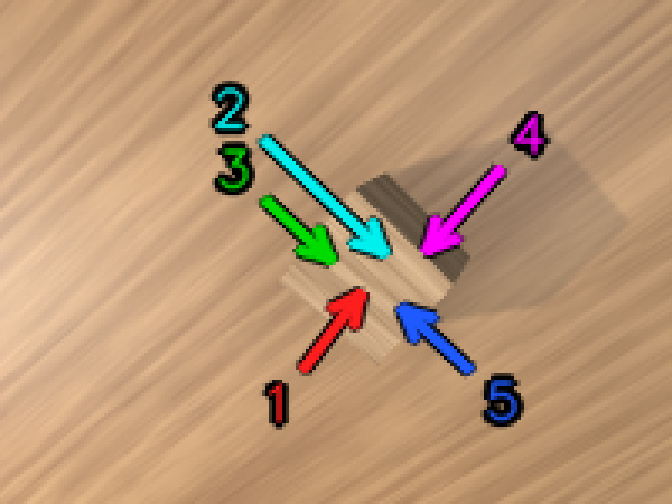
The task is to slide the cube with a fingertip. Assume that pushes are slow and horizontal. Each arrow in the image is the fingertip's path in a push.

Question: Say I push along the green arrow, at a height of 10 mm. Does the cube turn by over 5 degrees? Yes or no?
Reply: Yes
